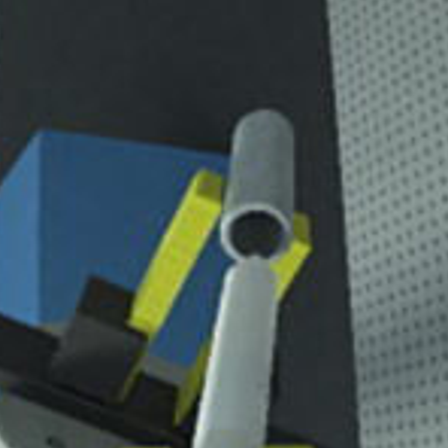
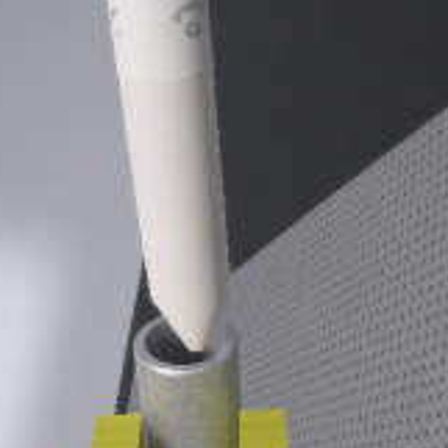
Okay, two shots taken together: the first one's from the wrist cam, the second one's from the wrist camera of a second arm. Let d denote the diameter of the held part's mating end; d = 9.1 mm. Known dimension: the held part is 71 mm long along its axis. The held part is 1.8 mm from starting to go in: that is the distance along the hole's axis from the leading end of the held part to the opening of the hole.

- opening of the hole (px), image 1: [257, 235]
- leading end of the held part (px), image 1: [255, 260]
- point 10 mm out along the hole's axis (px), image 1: [255, 263]
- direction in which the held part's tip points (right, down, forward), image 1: [0.04, -0.65, 0.76]
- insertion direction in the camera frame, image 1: [0.00, -0.65, 0.76]
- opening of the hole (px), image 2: [185, 339]
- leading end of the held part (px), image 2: [197, 345]
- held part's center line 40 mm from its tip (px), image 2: [159, 16]
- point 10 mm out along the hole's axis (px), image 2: [179, 271]
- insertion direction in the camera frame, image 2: [0.02, 0.74, 0.67]
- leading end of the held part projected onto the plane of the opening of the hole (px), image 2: [198, 357]
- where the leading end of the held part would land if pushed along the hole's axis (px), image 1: [256, 255]

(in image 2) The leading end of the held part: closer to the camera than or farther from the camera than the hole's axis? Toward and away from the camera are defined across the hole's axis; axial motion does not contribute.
closer

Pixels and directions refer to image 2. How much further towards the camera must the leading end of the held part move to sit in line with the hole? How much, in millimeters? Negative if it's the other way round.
-4

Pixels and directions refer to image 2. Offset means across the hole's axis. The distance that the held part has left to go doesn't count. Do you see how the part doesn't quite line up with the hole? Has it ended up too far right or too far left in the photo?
It's ended up too far right.

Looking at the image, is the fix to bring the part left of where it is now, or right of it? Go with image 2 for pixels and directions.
The fix is to bring it left.

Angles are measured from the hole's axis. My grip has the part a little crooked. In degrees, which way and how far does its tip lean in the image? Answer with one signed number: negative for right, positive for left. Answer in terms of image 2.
-2.0°

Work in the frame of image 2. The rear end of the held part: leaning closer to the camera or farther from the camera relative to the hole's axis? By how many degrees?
closer, 0.6°
